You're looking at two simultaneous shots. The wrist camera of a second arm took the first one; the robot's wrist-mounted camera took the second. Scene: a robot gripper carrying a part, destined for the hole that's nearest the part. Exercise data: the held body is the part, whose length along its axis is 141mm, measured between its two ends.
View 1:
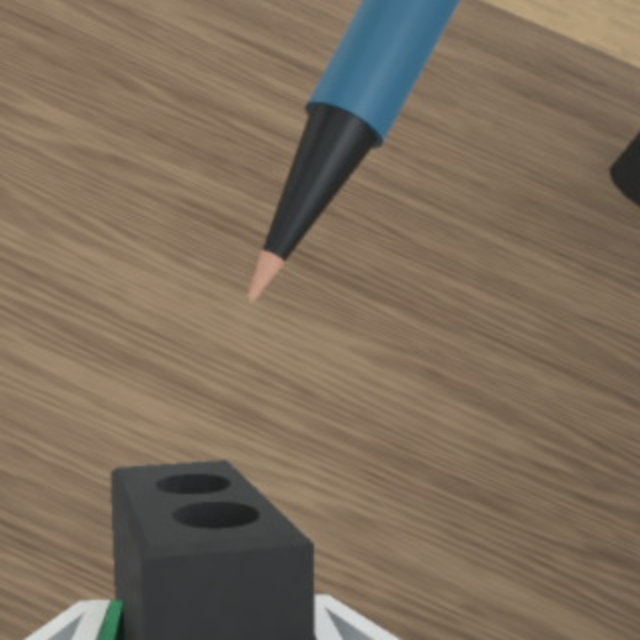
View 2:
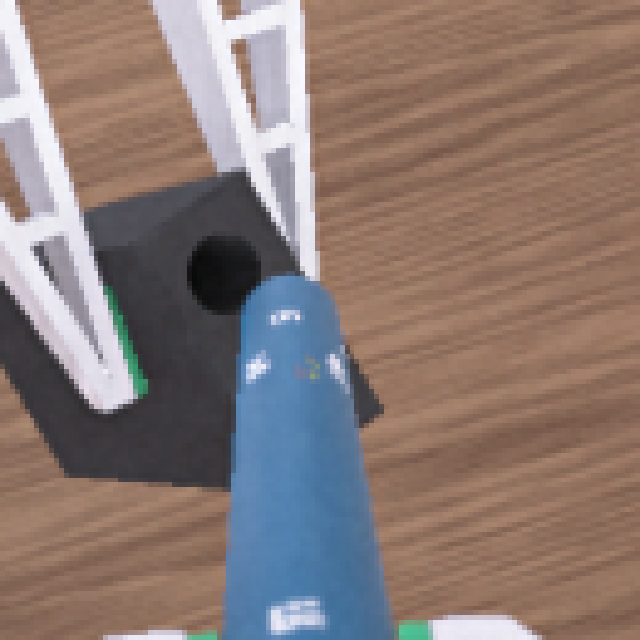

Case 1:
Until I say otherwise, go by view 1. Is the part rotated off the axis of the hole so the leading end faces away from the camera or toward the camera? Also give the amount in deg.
Toward, 6 degrees
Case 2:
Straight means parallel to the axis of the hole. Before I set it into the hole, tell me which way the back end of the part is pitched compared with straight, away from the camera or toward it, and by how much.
Away from the camera by 6°
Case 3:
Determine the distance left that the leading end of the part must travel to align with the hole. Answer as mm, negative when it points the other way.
5
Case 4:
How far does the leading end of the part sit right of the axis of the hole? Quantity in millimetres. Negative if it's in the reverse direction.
5
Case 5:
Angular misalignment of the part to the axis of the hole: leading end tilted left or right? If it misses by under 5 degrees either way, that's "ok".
Left
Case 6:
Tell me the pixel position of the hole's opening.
(216, 514)
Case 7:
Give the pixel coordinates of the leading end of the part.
(250, 299)
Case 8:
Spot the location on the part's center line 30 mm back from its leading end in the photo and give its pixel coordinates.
(368, 80)
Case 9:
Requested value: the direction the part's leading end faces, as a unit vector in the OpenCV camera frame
[-0.47, 0.88, 0.04]
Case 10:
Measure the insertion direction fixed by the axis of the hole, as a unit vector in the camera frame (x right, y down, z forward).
[0.03, 0.99, 0.11]
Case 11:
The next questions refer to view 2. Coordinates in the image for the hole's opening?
(224, 273)
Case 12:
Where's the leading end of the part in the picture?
(287, 279)
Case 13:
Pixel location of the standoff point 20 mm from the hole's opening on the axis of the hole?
(292, 263)
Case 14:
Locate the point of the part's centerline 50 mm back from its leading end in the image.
(293, 382)
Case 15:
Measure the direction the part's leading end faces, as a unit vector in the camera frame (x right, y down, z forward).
[0.02, -0.05, 1.00]
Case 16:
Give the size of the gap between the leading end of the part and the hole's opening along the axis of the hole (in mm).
27 mm
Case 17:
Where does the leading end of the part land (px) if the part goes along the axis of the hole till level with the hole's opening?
(196, 291)
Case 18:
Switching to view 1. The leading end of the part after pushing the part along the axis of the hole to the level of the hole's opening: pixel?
(253, 512)
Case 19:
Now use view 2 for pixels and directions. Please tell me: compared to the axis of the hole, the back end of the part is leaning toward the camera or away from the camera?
Toward
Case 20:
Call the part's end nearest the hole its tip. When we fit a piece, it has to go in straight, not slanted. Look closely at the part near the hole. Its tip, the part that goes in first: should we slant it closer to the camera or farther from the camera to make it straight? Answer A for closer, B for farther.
A
